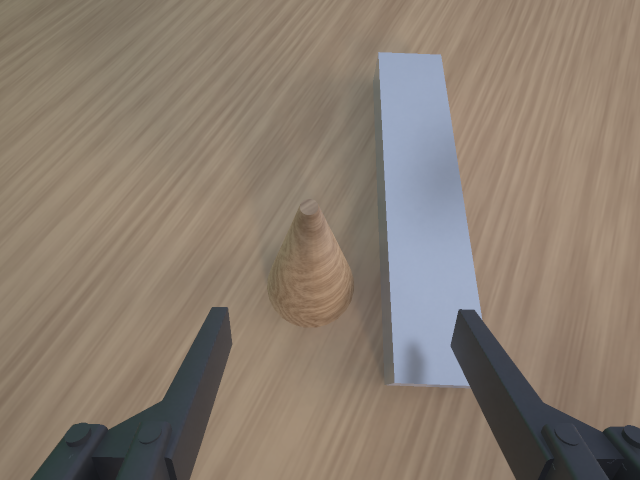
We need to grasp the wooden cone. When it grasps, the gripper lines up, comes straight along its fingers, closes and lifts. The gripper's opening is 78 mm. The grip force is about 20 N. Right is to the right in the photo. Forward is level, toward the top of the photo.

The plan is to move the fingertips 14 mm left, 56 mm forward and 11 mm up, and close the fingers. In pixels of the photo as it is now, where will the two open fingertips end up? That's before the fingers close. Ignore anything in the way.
[202, 172] and [404, 175]

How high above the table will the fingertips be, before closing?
64 mm

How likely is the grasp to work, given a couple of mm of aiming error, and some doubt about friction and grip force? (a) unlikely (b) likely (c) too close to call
b

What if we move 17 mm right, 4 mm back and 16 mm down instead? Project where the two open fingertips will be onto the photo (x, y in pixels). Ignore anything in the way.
[283, 345] and [485, 347]

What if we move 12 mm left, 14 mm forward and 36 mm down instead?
[223, 310] and [393, 312]

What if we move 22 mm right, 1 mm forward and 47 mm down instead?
[299, 343] and [464, 344]
